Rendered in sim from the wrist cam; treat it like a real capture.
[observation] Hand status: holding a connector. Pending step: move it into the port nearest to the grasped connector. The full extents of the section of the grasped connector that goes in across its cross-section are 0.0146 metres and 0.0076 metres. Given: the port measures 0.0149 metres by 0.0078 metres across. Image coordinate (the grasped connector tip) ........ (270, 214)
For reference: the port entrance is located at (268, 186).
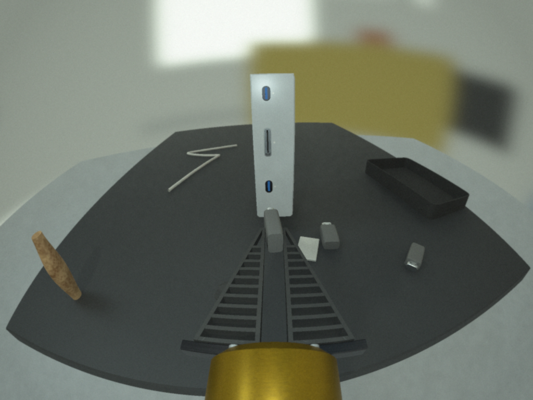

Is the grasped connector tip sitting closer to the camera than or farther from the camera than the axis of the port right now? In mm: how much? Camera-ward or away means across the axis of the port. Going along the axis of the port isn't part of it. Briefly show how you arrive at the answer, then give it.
Tip at (270, 214), port at (268, 186)
Gap along the axis ≈ 55.1 mm
Pushed straight in, it lands at (268, 186)
Its miss has a component of 0.0 px farther from the camera
Scale that way ≈ 0.81 px/mm
Offset = 0.0 / 0.81 = 0.0 mm
Answer: 0.0 mm

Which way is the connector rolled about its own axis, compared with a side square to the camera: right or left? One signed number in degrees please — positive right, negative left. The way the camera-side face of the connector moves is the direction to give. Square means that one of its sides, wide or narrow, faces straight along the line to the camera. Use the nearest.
7

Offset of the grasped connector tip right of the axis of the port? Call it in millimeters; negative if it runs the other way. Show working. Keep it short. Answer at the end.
Tip at (270, 214), port at (268, 186)
Gap along the axis ≈ 55.1 mm
Pushed straight in, it lands at (268, 186)
Its miss has a component of 0.1 px left
Scale that way ≈ 0.9 px/mm
Offset = 0.1 / 0.9 = 0.1 mm
Answer: -0.1

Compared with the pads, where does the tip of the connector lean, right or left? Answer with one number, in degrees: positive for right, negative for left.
-6

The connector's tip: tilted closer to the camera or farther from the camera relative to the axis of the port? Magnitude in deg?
0°

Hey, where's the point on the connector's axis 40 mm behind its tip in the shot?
(275, 243)

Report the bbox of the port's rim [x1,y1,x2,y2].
[265, 180, 272, 192]

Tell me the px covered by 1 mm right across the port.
0.9

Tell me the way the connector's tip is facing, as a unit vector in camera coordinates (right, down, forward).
[-0.08, -0.50, 0.86]

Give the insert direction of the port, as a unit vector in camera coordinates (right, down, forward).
[0.00, -0.50, 0.86]
